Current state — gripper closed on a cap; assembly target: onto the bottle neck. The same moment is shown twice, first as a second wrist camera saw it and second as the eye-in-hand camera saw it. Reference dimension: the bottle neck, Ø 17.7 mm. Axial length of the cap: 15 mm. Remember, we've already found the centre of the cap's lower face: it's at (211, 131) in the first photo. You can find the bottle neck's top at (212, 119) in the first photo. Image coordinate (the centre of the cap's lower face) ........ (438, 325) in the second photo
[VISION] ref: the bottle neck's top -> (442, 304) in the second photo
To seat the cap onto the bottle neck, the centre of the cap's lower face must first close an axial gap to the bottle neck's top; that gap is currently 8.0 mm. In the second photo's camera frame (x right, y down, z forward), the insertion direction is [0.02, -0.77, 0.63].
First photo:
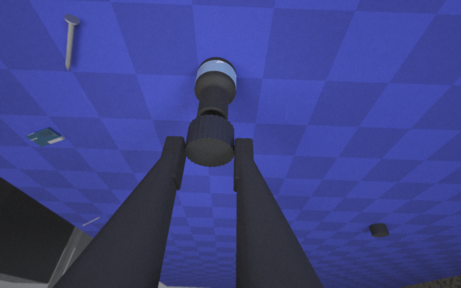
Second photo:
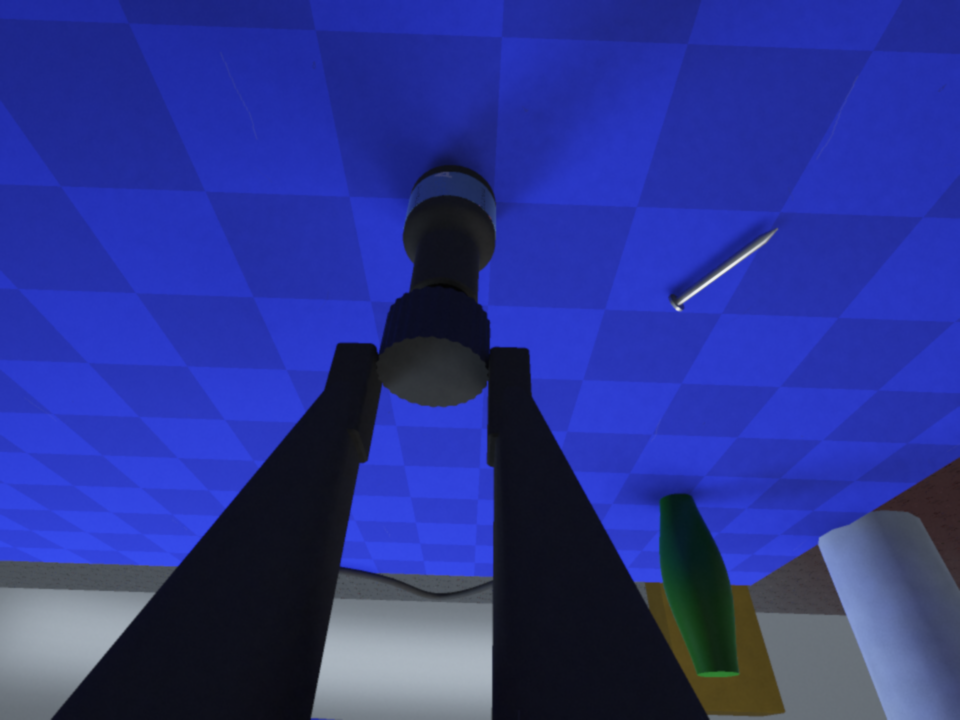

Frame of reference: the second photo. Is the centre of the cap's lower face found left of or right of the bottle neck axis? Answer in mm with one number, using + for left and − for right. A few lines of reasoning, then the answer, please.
Leading end at (438, 325), bottle neck at (442, 304)
Gap along the axis ≈ 8.0 mm
Pushed straight on, it lands at (441, 302)
Its miss has a component of 1.5 px left
Scale that way ≈ 3.98 px/mm
Offset = 1.5 / 3.98 = 0.4 mm
Final answer: +0.4

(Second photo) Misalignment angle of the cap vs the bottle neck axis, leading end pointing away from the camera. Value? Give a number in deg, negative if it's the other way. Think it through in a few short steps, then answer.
Leading end at (438, 325)
10 mm back along its center line: (434, 357)
If it were straight, that would be at (435, 357)
The difference has a component of 0.5 px towards the camera
At about 2.78 px/mm, that's 0.5 / 2.78 = 0.2 mm
Its tail end leans asin(0.2 / 10) = 1° that way, so its leading end points away from the camera
Final answer: +1

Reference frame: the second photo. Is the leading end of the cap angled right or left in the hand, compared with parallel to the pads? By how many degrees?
Right, 1°
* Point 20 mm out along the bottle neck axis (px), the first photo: (209, 147)
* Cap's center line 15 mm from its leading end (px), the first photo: (209, 153)
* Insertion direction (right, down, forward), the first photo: [0.02, -0.77, 0.63]
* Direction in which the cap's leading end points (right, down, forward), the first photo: [0.01, -0.78, 0.62]
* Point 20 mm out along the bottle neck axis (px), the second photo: (436, 366)
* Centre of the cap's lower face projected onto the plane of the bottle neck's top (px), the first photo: (212, 120)
